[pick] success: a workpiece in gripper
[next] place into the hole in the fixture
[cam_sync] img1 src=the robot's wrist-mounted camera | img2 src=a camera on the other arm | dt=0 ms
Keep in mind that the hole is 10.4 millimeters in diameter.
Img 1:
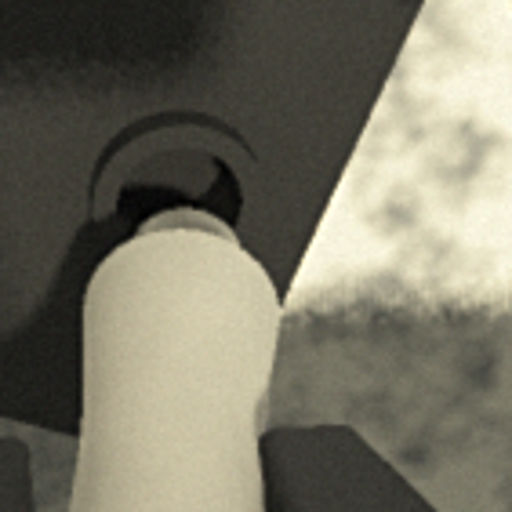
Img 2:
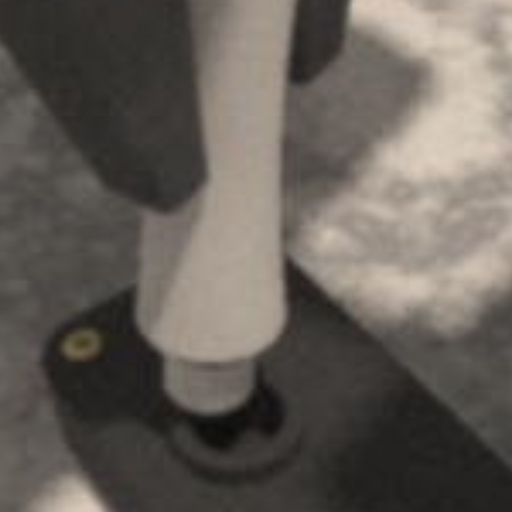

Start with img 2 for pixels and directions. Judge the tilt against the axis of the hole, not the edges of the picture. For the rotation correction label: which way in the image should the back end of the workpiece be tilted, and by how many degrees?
Left, 8°
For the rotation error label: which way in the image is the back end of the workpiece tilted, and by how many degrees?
Right, 8°
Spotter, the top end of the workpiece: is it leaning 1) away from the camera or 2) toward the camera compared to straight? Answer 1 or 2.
1
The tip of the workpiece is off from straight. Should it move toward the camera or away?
away
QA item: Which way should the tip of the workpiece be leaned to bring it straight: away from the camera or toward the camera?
The tip should be leaned 6° away from the camera.
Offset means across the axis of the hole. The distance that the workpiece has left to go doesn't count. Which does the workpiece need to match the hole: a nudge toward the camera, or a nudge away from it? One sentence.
It needs a nudge toward the camera.
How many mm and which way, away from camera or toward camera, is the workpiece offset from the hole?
2 mm away from the camera.
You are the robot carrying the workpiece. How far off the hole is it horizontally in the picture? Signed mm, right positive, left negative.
-2 mm
